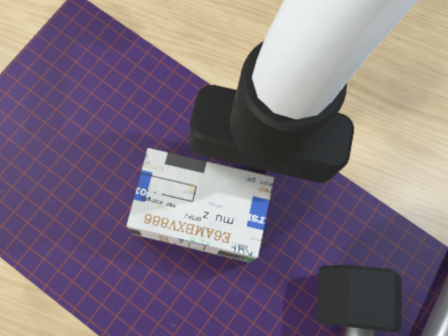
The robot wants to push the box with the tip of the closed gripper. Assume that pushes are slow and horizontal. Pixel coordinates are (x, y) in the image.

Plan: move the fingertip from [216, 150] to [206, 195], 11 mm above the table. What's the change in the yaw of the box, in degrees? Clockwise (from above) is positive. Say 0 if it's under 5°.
0
